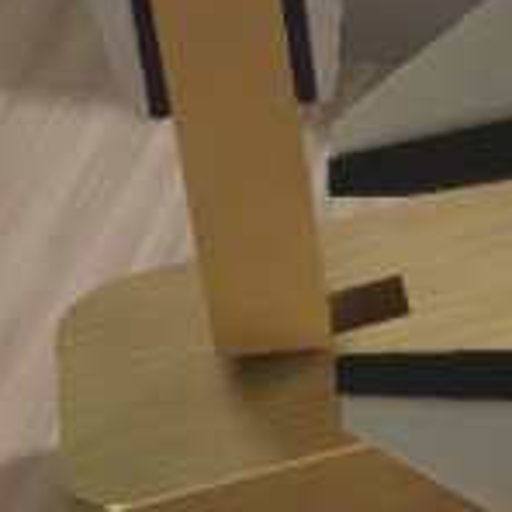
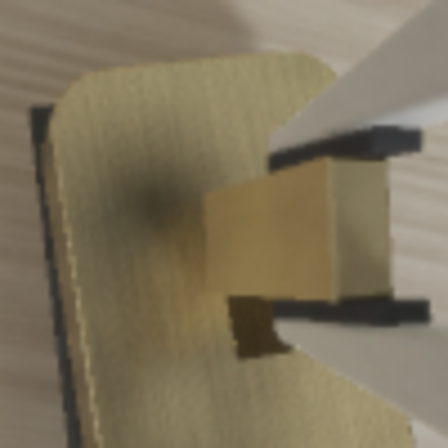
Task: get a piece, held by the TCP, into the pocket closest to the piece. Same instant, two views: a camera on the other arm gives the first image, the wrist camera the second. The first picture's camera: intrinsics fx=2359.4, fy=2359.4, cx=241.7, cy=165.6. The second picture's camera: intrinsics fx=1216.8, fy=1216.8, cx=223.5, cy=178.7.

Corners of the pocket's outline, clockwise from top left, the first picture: (274, 308), (401, 274), (411, 314), (281, 349)
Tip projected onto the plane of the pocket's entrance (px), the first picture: (276, 345)
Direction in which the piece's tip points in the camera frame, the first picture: [0.14, 0.83, 0.55]
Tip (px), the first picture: (274, 338)
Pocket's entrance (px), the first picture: (341, 311)
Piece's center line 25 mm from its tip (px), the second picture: (271, 237)
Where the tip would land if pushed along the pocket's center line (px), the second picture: (224, 243)
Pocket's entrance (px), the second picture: (255, 300)
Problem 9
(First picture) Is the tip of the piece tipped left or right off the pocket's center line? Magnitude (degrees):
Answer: 7° left
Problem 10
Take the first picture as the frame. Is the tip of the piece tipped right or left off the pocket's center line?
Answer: Left
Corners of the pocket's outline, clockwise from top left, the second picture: (217, 248), (274, 240), (293, 352), (237, 361)
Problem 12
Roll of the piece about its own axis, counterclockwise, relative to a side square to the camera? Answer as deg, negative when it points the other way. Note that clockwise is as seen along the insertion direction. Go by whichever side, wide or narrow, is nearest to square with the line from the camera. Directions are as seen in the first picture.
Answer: -6
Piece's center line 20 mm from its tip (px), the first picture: (252, 207)
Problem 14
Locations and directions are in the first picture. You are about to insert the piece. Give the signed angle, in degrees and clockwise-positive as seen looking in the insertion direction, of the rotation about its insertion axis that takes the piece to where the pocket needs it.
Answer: -6°
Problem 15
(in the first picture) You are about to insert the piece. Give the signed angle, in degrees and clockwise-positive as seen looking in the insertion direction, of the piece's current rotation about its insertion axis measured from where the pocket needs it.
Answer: +6°
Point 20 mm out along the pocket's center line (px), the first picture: (303, 183)
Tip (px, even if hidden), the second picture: (226, 242)
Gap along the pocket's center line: 1.0 mm
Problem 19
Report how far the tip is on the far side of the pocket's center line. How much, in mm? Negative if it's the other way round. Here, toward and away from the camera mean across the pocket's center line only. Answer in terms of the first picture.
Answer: -2.6
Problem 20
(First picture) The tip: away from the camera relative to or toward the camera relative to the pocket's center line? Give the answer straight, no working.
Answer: Toward
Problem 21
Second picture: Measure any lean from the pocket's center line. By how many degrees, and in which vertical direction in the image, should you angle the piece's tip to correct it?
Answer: 7° down
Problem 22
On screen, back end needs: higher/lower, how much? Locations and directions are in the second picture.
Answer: Higher, 7°
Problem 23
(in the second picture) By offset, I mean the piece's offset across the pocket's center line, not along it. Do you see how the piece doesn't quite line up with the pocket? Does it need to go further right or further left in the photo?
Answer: It needs to go further right.
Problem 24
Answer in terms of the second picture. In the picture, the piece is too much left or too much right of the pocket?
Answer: Too much left
